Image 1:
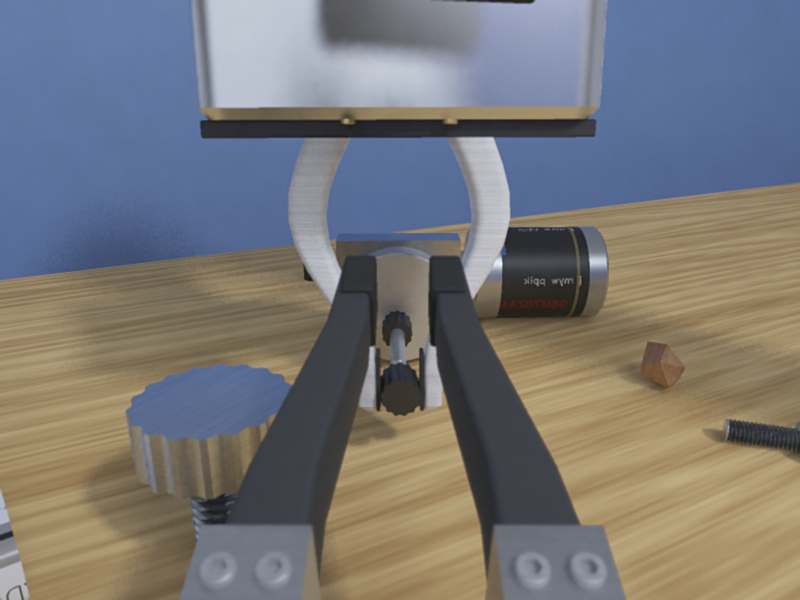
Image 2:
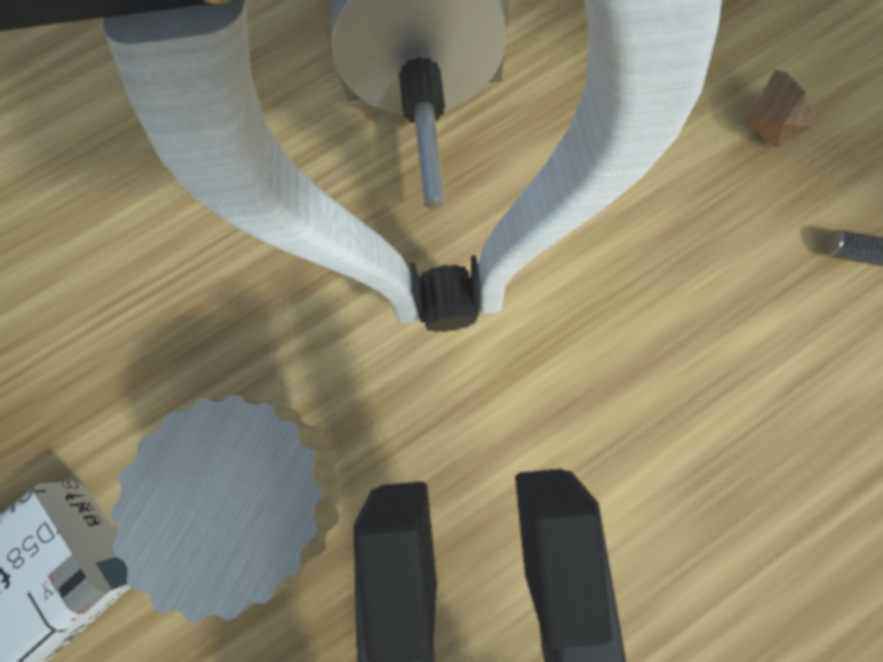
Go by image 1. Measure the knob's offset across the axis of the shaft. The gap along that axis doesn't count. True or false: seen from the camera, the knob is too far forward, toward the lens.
True
